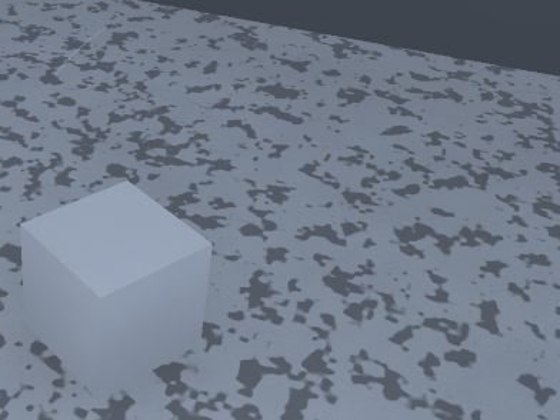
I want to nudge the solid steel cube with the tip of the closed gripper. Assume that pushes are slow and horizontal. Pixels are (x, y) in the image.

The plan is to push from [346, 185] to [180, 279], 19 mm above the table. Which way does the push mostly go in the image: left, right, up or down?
left

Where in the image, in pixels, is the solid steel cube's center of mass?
[113, 285]

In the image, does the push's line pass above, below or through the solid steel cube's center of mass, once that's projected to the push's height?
Below it

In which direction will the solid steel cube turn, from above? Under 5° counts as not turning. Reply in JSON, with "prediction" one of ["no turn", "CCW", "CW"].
{"prediction": "CW"}
